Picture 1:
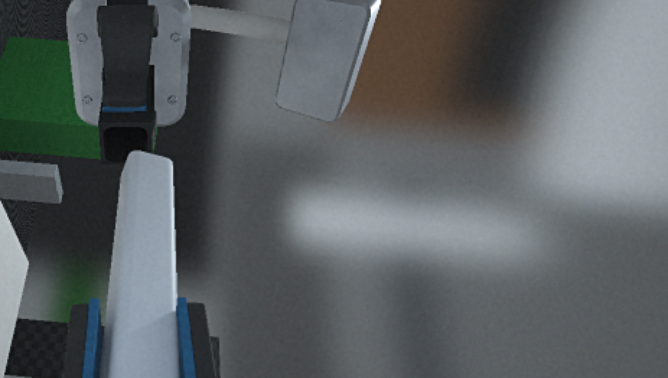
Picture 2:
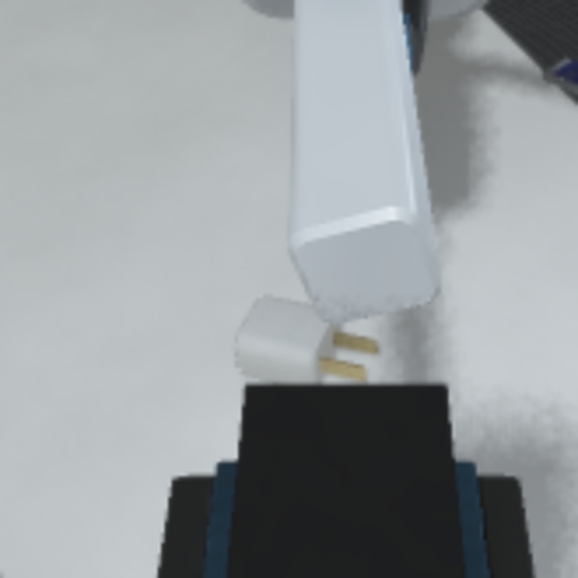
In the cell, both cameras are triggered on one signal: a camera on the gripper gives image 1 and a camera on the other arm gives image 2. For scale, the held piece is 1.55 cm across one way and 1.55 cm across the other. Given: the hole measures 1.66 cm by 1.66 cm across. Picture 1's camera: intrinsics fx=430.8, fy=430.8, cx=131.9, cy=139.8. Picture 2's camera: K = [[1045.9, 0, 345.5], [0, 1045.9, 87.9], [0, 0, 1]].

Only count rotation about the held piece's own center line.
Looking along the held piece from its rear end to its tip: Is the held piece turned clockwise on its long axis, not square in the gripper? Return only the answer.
yes
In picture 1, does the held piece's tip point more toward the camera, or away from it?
away
